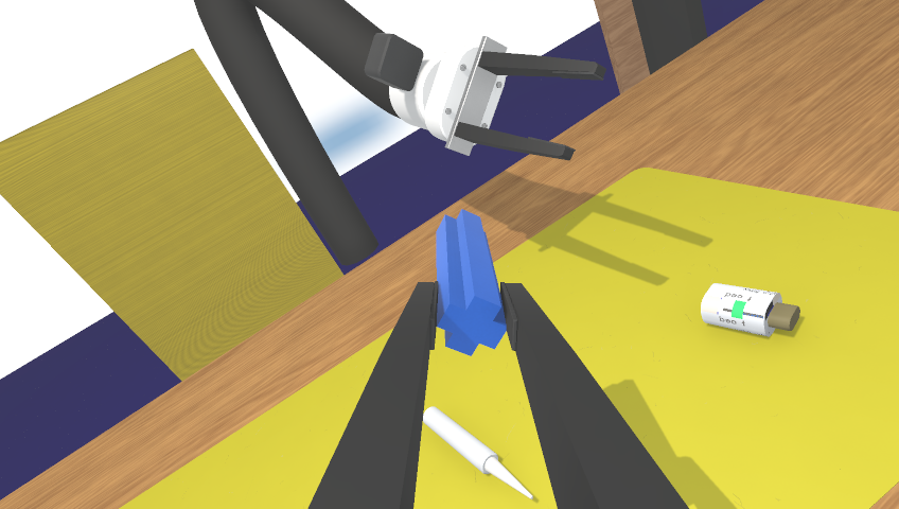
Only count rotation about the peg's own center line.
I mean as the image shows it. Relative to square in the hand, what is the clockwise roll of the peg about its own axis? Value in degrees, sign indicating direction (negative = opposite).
25
